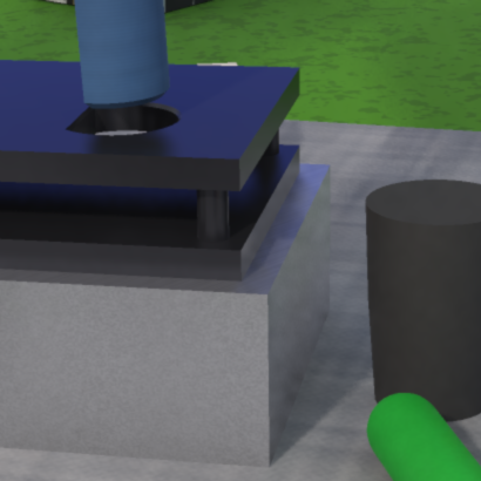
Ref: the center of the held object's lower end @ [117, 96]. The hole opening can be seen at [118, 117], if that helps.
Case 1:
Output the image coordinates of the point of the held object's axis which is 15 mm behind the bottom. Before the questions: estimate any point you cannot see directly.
[109, 6]

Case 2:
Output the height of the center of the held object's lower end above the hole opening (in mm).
3.6 mm

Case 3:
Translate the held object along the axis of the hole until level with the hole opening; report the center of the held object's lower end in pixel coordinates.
[118, 117]

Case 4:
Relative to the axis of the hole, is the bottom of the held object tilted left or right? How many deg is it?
right, 2 deg

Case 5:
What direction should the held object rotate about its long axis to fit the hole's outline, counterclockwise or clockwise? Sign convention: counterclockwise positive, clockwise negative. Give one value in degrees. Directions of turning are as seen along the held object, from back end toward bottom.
-13
